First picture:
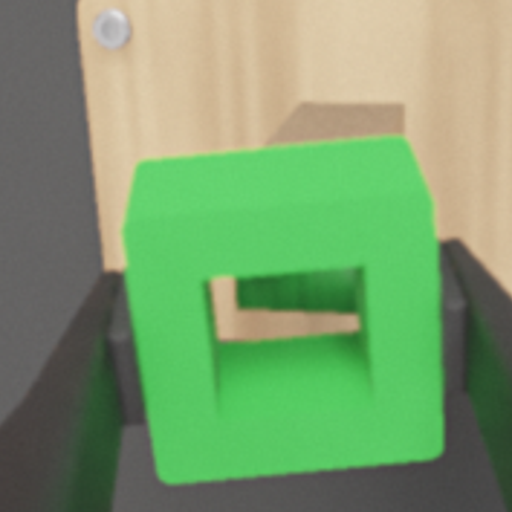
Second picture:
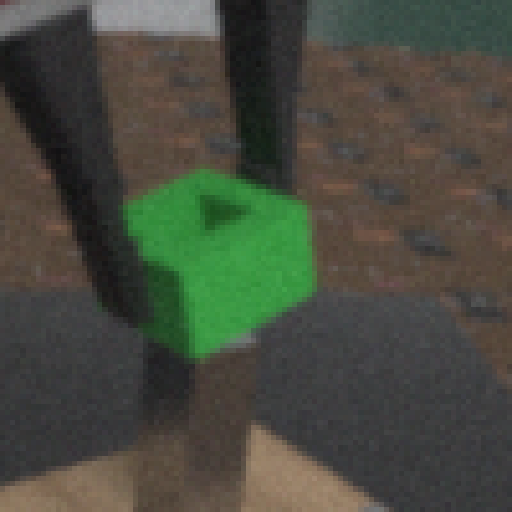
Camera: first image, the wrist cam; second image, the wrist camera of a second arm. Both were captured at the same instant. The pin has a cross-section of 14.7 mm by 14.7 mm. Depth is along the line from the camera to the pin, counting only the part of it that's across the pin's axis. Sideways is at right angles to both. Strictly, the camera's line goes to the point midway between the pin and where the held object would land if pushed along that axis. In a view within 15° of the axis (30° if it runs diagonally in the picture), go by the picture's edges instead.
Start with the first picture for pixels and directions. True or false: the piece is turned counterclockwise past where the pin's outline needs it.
True
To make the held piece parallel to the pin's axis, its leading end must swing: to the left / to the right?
Right
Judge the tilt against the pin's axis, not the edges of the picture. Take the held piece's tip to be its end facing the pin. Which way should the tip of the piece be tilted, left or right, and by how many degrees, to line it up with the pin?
Right, 14 degrees
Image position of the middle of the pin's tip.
[295, 252]
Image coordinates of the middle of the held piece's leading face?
[283, 273]
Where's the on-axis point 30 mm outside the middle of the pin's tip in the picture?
[229, 365]
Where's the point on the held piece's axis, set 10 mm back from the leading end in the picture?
[287, 314]
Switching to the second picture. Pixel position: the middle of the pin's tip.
[203, 333]
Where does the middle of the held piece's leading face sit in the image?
[206, 300]
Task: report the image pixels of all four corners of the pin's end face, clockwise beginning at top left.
[146, 326], [210, 311], [260, 341], [195, 358]
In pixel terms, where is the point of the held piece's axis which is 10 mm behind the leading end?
[198, 250]
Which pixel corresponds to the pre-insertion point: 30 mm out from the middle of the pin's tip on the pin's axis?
[218, 175]
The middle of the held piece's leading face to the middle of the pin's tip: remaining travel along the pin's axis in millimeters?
6.6 mm
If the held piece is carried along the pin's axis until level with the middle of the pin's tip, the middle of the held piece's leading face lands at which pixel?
[203, 333]
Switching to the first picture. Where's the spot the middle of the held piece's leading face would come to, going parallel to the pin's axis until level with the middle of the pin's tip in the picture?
[295, 252]
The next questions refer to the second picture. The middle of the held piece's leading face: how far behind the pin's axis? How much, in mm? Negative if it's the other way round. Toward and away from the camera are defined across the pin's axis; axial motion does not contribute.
0.0
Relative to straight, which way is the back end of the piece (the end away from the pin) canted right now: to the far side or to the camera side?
Camera side
